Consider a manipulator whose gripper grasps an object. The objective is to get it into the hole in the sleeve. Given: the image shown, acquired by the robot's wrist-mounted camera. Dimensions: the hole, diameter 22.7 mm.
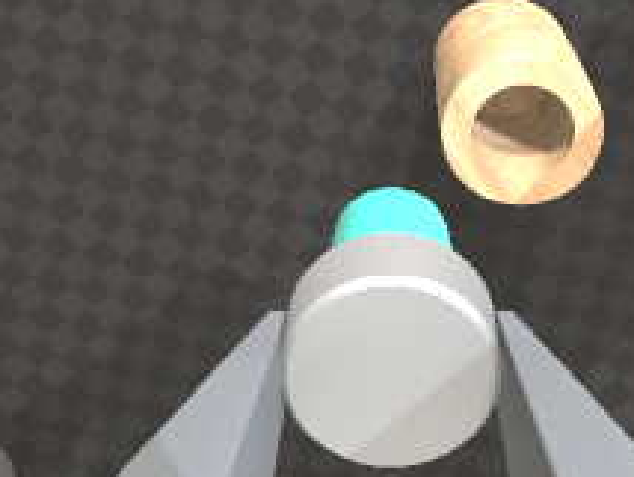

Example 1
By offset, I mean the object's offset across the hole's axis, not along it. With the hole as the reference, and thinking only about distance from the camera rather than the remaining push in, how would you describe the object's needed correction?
Further from the camera
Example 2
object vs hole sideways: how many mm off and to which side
28.5 mm, left
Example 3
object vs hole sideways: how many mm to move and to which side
28.5 mm, right
